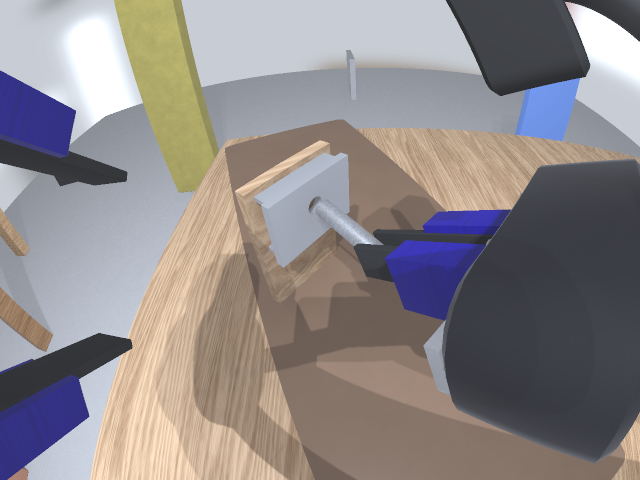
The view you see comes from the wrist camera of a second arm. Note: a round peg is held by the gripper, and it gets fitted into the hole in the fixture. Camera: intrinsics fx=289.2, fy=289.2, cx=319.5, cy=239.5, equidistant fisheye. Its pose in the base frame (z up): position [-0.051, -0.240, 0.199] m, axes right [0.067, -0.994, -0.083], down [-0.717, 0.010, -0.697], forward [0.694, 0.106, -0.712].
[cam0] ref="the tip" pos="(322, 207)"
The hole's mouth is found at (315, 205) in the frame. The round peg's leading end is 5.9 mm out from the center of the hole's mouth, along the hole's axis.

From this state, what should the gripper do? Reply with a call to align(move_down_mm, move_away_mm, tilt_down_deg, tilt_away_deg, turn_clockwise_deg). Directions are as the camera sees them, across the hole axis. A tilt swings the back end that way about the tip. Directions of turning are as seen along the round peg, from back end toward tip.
align(0.9, 1.0, -11, -2, 0)
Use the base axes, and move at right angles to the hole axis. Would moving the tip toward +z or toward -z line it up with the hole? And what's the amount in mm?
-z, 1 mm
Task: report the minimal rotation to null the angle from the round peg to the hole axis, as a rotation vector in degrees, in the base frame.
[-7, 5, 7]
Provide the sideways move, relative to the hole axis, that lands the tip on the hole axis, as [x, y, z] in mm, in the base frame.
[0.0, 0.0, -1.3]
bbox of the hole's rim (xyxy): [308, 196, 321, 214]
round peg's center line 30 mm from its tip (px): (358, 236)
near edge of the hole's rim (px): (310, 202)
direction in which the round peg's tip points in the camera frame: [-0.66, -0.60, 0.46]
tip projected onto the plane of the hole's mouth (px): (315, 203)
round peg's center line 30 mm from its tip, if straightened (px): (362, 227)
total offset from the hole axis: 1 mm
